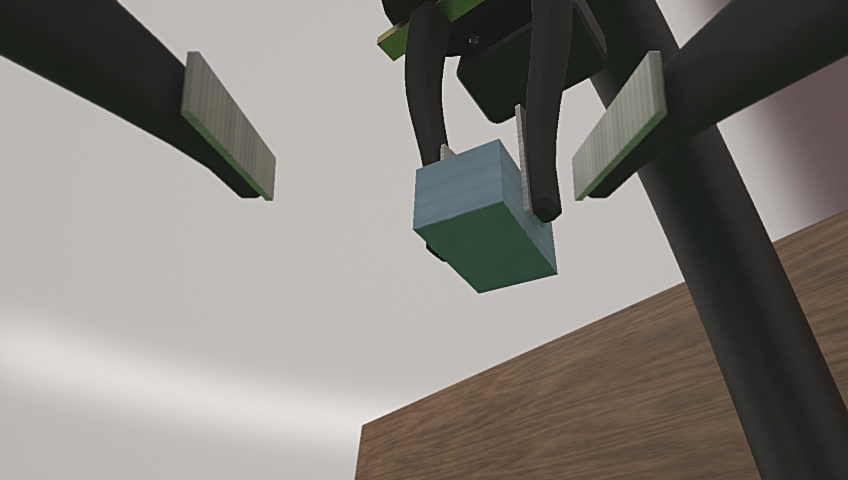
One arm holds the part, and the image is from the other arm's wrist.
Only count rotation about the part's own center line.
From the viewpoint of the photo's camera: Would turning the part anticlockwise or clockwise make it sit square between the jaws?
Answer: Anticlockwise
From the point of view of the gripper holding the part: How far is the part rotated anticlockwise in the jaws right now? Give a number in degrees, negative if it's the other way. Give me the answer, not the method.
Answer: 8
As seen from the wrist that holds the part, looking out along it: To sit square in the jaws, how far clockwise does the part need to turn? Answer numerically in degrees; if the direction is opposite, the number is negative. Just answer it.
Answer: 8
